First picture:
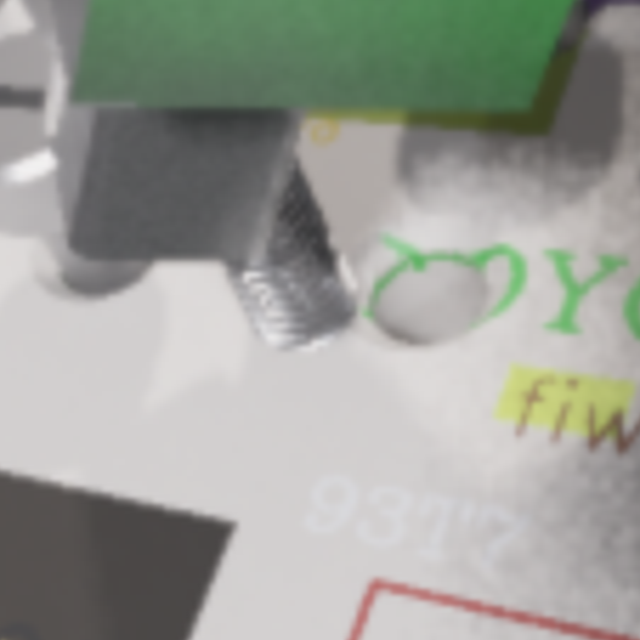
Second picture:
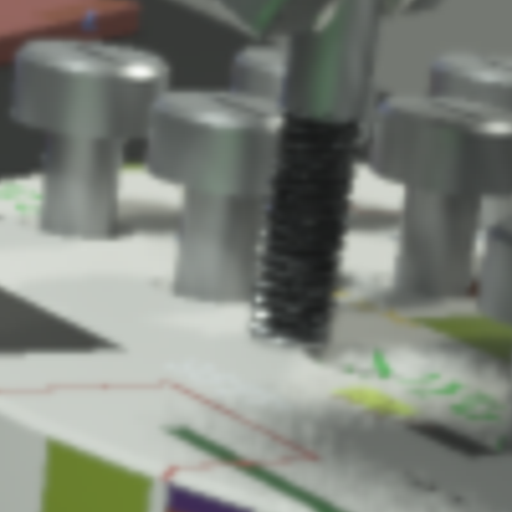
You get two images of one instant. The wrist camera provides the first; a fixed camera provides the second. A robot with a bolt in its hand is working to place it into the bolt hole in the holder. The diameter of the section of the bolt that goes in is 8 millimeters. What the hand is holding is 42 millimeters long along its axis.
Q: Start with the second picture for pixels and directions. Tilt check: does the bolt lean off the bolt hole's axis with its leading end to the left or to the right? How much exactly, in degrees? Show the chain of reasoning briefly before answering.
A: Leading end at [288, 338]
20 mm back along its center line: [321, 118]
If it were straight, that would be at [315, 117]
The difference has a component of 5.7 px to the right
At about 11.41 px/mm, that's 5.7 / 11.41 = 0.5 mm
Its rear end leans asin(0.5 / 20) = 1° that way, so its leading end points to the left
Final answer: Left, 1°

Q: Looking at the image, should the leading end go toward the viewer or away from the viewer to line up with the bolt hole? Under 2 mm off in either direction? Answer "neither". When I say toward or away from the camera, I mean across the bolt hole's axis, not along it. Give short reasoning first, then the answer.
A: The second picture: leading end at [288, 338], bolt hole at [369, 360]
The first picture: leading end at [304, 309], bolt hole at [421, 281]
Let g be the gap along the axis, d the offset away from the second picture's camera, and s the offset to the right in the second picture
s ≈ -7.4 mm
In the second picture it looks 1.0 mm out along the axis: 0.97 g + 0.23 d = 1.0
In the first picture it looks 1.1 mm out along the axis: 0.63 g + 0.74 d + 0.23 s = 1.1
Solving: g = 0.2 mm, d = 3.6 mm
Final answer: Toward

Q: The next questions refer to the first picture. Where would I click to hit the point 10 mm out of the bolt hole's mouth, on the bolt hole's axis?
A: [381, 194]

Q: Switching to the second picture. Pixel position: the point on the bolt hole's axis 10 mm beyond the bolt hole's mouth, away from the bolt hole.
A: [384, 250]

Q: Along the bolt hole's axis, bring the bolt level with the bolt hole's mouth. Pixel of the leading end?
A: [288, 340]

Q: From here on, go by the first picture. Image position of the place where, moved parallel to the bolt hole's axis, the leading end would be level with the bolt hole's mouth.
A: [305, 311]

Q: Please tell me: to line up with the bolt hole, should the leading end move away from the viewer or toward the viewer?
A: Toward
